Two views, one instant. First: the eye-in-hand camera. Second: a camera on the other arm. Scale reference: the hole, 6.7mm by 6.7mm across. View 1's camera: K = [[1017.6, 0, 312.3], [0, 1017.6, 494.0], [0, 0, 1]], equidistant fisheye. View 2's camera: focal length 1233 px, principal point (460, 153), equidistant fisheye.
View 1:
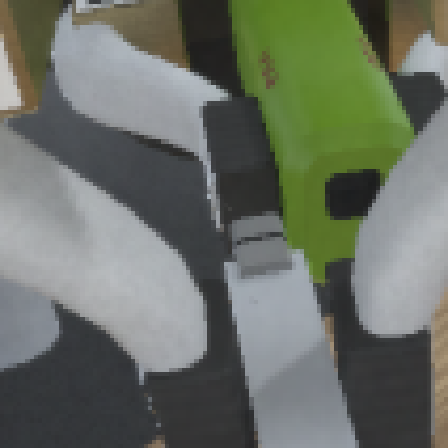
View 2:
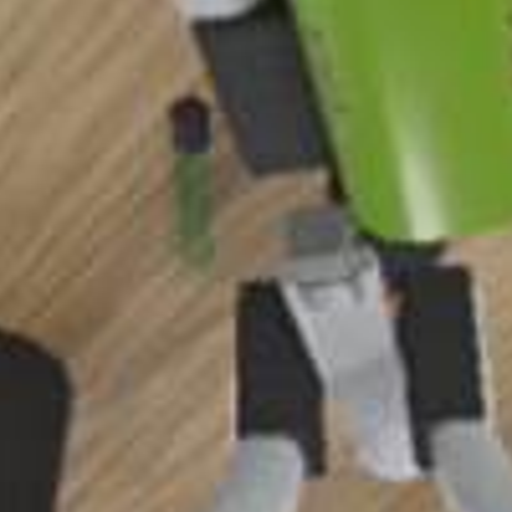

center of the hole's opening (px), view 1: (354, 194)
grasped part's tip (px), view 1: (257, 235)
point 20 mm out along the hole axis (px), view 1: (394, 302)
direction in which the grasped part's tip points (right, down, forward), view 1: [-0.18, -0.77, 0.61]
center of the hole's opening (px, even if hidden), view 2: (445, 165)
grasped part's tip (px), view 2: (314, 230)
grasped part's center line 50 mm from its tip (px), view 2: (395, 453)
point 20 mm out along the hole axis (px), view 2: (467, 286)
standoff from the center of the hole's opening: 6 mm
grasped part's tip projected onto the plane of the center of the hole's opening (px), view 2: (301, 194)
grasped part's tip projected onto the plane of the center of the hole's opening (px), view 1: (250, 207)
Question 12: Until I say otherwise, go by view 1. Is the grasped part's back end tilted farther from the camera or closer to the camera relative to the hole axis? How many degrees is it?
0.0 degrees
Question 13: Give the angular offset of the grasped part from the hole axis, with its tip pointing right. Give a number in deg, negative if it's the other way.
0.0
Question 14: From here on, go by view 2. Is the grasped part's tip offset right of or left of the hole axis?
left
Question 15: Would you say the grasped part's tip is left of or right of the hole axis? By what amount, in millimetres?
left, 12 mm
